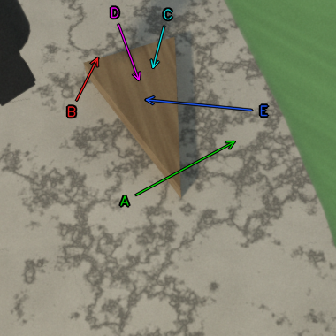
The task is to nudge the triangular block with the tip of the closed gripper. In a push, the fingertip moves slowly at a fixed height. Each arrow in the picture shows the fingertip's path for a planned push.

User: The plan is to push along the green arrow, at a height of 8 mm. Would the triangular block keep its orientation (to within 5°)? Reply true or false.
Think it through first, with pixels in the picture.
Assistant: The push goes from (135, 195) to (234, 141).
In the picture, it goes mostly right.
The center of mass is at (146, 98).
The push's line passes below the center of mass.
Pushing right, below the center of mass, turns it counterclockwise.
Answer: false
